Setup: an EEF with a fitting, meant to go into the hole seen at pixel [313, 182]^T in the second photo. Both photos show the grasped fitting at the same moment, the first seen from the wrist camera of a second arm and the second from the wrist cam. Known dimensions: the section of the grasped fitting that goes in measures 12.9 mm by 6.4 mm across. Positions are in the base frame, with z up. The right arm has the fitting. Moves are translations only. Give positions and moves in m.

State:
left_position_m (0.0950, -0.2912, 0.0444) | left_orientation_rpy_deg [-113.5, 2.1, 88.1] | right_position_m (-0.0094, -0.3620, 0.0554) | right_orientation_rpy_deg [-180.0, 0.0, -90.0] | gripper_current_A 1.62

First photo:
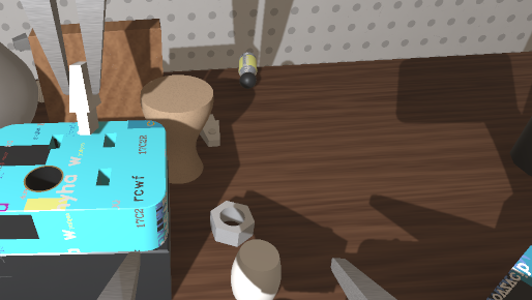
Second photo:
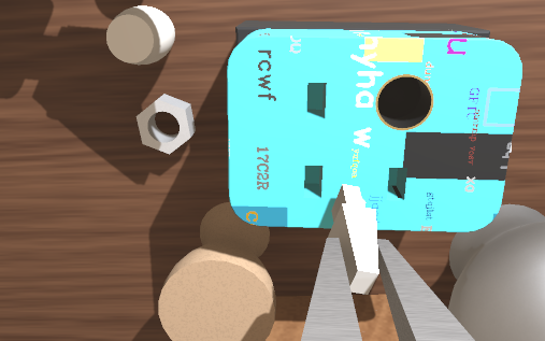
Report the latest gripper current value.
1.62 A

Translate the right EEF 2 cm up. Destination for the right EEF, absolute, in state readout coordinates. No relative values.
(-0.0094, -0.3620, 0.0754)
